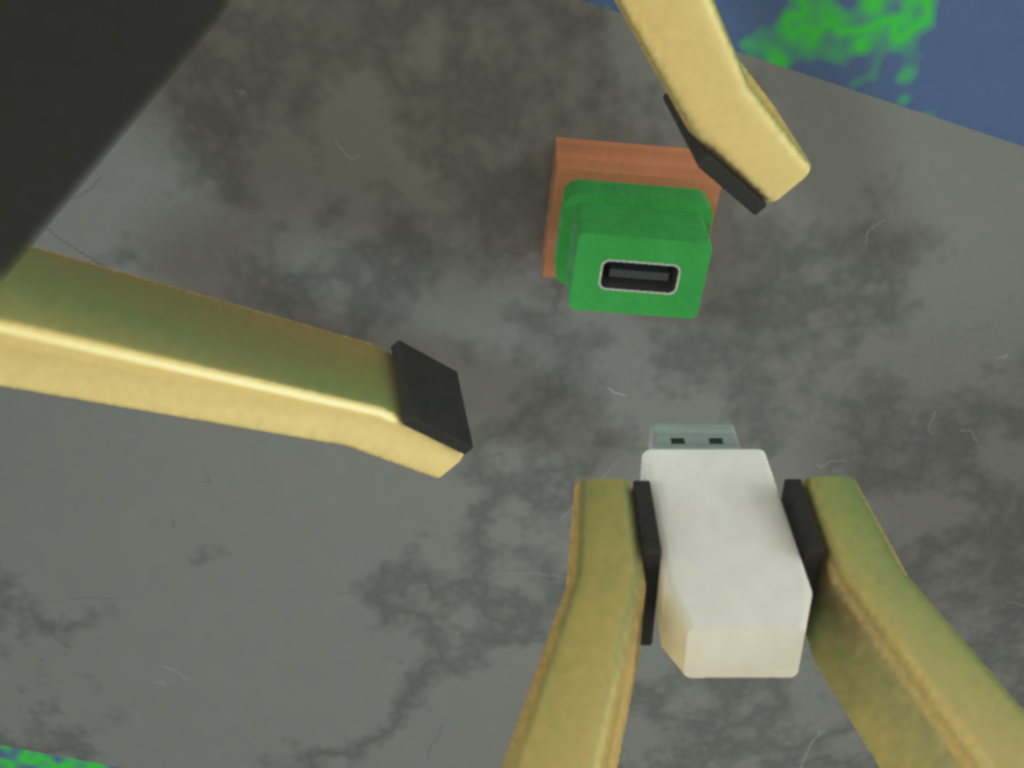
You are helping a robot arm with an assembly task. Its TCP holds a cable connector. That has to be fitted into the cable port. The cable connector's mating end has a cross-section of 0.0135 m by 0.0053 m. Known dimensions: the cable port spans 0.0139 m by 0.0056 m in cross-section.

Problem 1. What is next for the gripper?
Tilt the cable connector's rear end 4° farther from the camera, pivoting on its tip. Twist it 6° clockwise, as seen from its rear end. Shift the cable connector 3 mm left and 10 mm closer to the camera. Then push it straight in.
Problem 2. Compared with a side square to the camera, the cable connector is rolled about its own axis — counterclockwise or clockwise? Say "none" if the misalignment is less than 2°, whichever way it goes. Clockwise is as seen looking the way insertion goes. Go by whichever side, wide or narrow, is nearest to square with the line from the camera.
Clockwise
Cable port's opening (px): [639, 277]
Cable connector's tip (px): [690, 436]
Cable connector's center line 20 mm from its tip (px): [709, 512]
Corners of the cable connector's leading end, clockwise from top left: [650, 422], [734, 422], [731, 449], [648, 449]
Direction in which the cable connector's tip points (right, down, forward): [0.00, -0.52, 0.85]
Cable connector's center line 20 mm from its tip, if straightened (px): [710, 520]
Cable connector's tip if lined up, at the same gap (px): [662, 389]
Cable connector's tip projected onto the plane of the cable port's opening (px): [664, 320]
